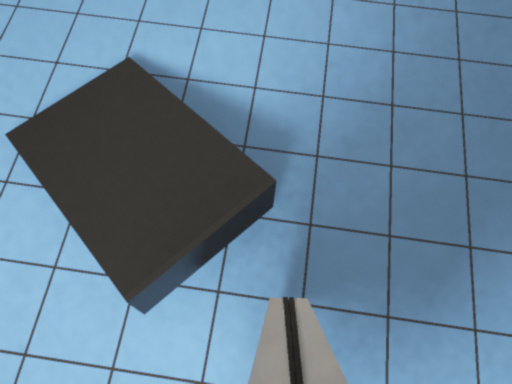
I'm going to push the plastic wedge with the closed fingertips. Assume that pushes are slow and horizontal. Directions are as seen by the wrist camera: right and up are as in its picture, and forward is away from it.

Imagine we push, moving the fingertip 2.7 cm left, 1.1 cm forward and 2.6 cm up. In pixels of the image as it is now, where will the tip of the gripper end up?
(195, 225)

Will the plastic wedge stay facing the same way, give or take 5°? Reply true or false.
true

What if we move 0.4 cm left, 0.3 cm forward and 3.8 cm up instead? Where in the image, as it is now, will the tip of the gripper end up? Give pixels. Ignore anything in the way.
(272, 185)

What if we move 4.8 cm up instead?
(286, 149)

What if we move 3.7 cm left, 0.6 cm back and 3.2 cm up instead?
(149, 207)
